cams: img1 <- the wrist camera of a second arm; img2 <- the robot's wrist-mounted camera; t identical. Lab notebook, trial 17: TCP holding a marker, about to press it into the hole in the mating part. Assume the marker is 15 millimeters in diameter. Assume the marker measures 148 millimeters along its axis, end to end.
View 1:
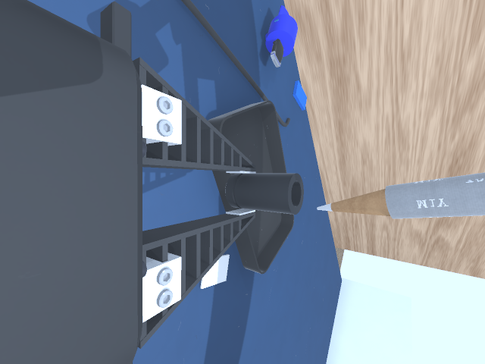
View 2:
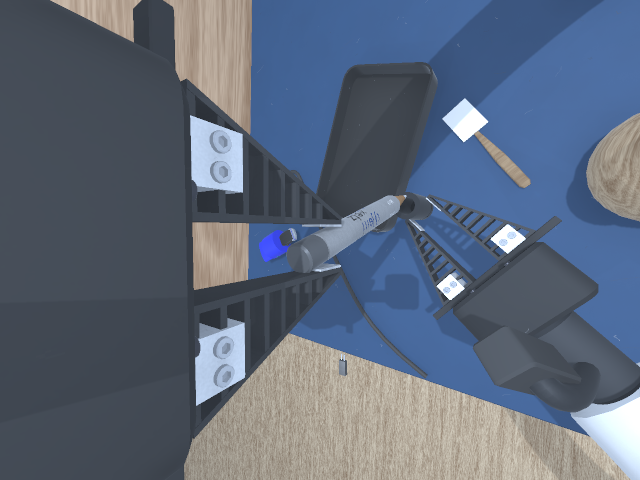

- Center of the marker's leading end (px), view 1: (317, 208)
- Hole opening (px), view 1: (296, 193)
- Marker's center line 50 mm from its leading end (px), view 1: (433, 198)
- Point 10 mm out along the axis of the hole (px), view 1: (313, 194)
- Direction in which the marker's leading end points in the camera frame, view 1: [-0.67, 0.17, 0.72]
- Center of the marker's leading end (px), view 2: (405, 196)
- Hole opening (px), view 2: (406, 205)
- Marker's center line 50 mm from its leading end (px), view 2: (383, 209)
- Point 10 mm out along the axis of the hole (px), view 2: (402, 205)
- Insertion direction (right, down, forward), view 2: [0.58, -0.05, 0.81]
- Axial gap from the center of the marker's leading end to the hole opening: 11.9 mm
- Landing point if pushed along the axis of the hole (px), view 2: (410, 197)
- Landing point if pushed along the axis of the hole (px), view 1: (297, 206)
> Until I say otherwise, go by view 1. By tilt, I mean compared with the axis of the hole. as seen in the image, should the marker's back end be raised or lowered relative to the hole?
it should be lowered.
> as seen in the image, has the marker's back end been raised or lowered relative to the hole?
it's been raised.
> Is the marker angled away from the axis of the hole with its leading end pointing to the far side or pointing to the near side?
Far side
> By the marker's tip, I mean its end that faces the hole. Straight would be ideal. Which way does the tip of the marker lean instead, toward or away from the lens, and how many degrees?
Away from the lens, 12°
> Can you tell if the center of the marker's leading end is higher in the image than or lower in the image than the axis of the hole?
Lower
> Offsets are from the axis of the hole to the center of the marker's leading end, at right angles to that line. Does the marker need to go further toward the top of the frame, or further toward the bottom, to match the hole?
Further toward the top
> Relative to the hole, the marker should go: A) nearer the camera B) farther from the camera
A
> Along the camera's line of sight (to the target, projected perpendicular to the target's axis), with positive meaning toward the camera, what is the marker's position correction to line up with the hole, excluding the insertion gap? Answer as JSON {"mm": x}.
{"mm": 3.4}
